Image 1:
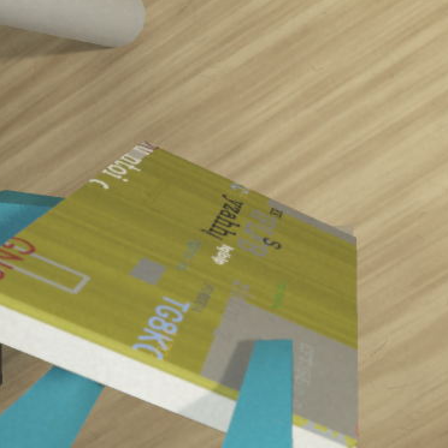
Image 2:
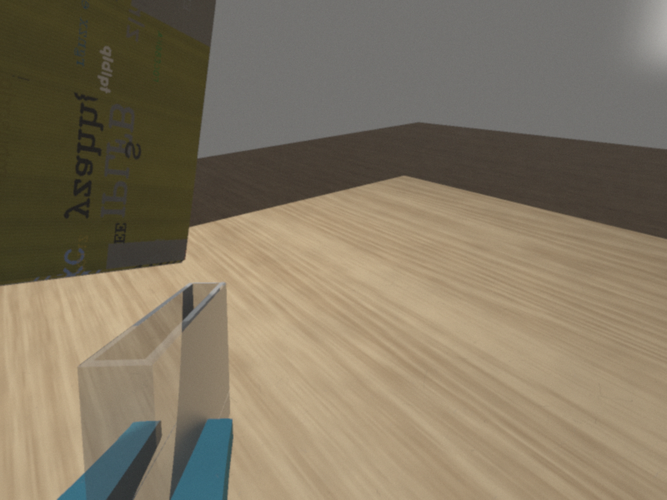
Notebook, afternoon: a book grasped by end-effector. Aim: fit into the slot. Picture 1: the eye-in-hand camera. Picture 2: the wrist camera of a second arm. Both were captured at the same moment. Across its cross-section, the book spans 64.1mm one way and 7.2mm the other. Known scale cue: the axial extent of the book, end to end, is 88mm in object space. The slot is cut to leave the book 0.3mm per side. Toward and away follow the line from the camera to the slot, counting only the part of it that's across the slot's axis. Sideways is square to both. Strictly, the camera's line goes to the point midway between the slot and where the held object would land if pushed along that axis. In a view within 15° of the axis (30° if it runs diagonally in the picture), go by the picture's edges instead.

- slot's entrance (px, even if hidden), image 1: (239, 276)
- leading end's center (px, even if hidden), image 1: (247, 200)
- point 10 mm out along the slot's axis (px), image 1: (234, 286)
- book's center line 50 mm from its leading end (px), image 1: (209, 277)
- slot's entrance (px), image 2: (176, 309)
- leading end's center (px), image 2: (75, 273)
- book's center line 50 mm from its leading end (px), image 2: (94, 45)
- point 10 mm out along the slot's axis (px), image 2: (174, 265)
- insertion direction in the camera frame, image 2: [0.00, 0.99, 0.11]
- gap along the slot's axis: 0.81 cm
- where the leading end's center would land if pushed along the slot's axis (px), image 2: (77, 307)
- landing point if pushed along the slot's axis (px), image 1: (251, 195)

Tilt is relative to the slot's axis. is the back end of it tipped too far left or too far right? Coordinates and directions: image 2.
right

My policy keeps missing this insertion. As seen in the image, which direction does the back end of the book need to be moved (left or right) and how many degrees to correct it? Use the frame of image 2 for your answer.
Left, 8 degrees

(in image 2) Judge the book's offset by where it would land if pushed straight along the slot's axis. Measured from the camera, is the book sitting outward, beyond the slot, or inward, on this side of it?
Outward

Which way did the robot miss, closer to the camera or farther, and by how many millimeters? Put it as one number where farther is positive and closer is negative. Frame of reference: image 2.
+12.1 mm

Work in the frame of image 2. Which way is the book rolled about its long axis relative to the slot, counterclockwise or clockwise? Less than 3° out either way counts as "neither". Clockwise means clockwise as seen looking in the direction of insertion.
clockwise

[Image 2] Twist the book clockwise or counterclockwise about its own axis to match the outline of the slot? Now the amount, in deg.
counterclockwise, 28°

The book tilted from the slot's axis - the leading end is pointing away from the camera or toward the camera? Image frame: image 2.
away

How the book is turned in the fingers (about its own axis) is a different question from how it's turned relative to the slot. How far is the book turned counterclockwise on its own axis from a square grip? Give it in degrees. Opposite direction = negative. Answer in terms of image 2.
-28

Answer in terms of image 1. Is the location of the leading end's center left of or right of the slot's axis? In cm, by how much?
right, 0.34 cm

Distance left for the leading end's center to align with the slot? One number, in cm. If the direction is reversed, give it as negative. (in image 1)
0.34
